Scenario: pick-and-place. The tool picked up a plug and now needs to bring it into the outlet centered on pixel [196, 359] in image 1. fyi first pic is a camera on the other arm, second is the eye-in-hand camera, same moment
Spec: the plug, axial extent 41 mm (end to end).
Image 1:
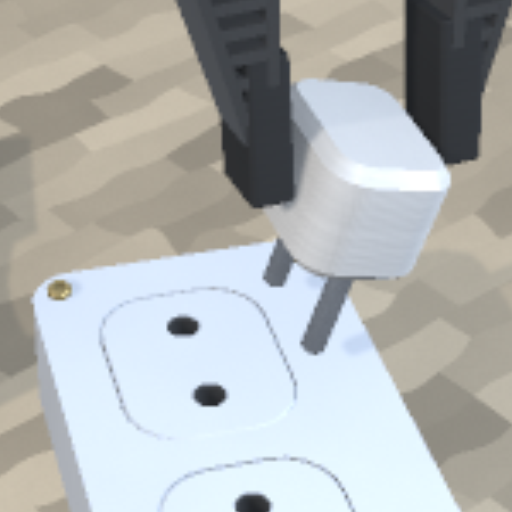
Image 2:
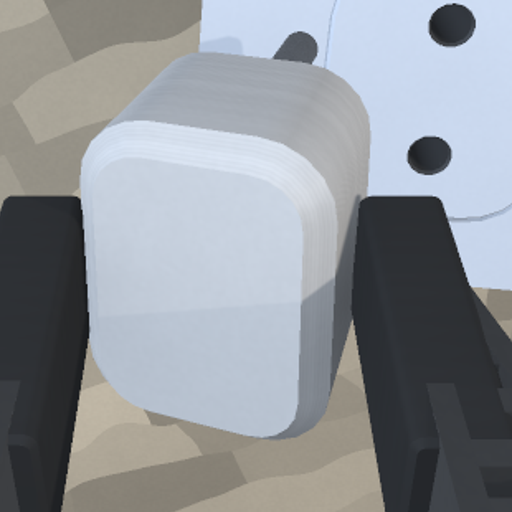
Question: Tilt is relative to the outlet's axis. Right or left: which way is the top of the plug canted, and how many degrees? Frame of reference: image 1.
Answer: Right, 15 degrees

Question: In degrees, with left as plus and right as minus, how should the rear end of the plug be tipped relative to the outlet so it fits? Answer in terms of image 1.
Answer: +15°

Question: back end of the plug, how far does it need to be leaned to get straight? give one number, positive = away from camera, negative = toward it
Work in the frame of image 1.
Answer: -5°

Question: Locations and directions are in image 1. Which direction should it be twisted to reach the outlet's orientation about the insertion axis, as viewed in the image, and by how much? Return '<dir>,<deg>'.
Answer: clockwise,4

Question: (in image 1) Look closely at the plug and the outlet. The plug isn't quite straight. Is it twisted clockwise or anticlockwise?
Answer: anticlockwise

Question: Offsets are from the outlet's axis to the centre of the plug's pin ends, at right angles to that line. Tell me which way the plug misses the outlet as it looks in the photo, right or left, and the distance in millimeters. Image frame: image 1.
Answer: Right, 16.9 millimeters

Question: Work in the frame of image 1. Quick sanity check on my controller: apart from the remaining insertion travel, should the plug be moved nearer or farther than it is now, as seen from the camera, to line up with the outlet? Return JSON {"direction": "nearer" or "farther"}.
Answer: {"direction": "nearer"}

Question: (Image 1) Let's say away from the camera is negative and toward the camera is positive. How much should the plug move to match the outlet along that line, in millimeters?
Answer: +8.2 mm

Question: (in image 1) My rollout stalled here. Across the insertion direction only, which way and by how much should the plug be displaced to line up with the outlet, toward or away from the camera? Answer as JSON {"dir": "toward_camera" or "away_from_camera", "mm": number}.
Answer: {"dir": "toward_camera", "mm": 8.2}
